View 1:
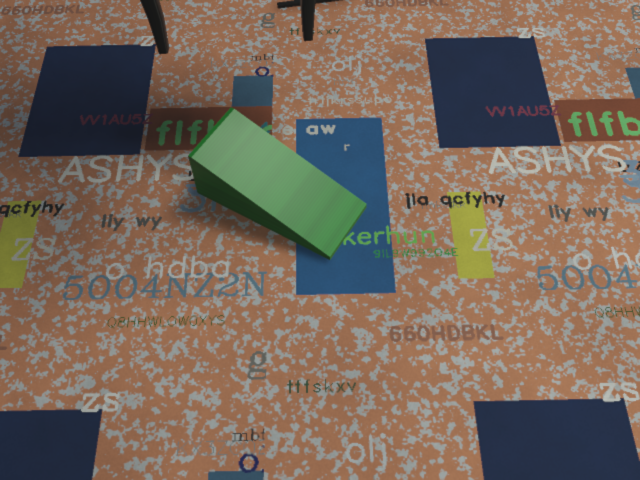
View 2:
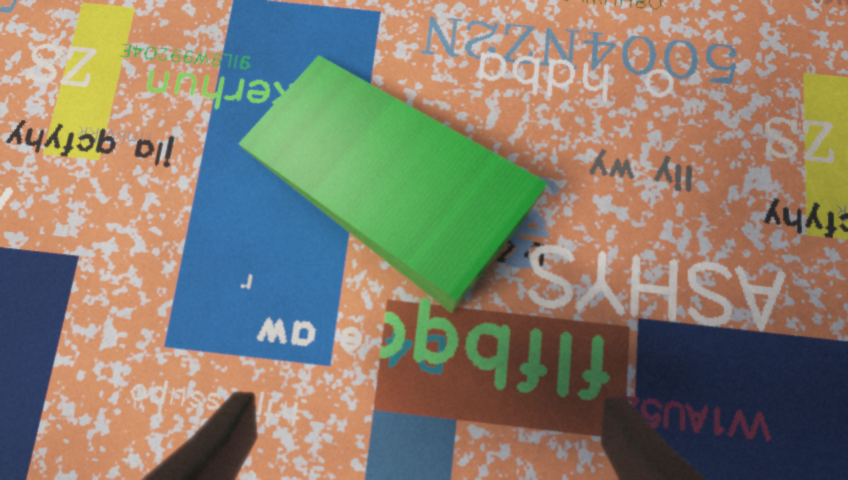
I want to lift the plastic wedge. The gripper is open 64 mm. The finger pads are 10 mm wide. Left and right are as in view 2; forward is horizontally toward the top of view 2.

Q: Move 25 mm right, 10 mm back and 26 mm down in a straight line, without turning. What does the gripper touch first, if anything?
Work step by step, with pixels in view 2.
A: Path of the gripper's tip: [428, 419] to [538, 456]
Height above the table: 46 mm to 19 mm
Nothing is in the way.
Answer: Nothing
